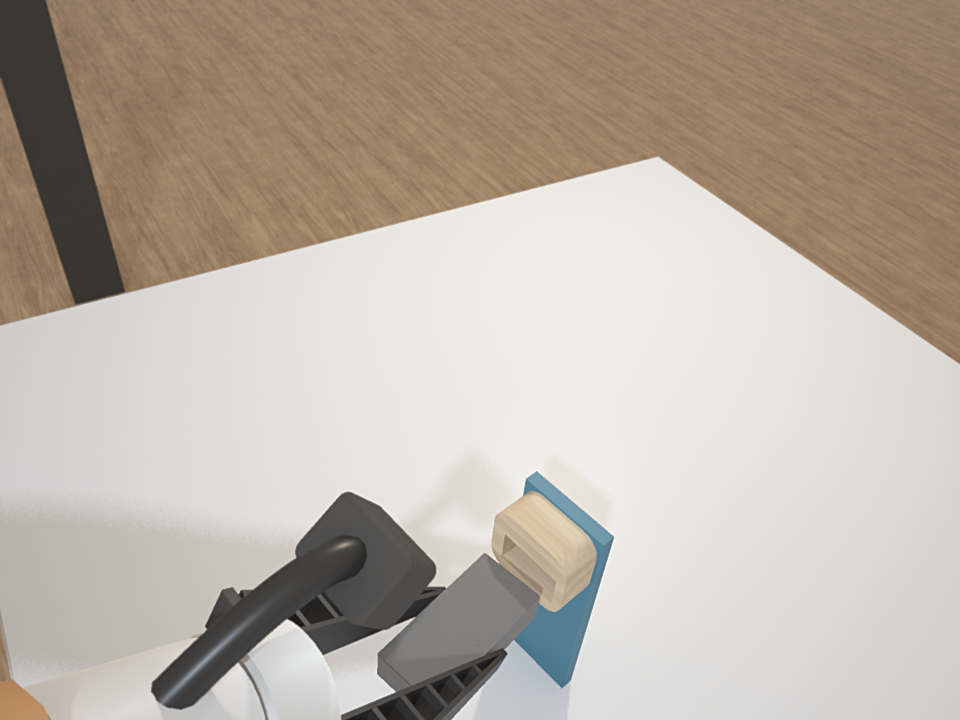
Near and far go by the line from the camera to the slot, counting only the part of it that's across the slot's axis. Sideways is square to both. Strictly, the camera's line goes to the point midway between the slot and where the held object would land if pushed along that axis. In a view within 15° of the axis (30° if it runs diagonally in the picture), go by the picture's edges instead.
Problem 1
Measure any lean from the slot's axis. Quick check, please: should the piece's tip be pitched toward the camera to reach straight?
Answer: Yes

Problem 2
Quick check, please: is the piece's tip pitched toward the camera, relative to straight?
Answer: No

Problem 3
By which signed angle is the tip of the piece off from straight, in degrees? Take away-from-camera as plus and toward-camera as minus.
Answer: +3°

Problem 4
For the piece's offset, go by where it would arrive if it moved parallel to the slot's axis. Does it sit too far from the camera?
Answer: Yes.

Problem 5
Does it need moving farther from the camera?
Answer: No.

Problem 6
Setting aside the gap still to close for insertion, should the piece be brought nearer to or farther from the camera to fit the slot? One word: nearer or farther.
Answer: nearer

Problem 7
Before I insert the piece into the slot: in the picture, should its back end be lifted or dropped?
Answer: Lifted

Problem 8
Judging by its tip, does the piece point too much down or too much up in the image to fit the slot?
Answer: up

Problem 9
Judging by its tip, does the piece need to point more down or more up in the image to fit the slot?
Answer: down
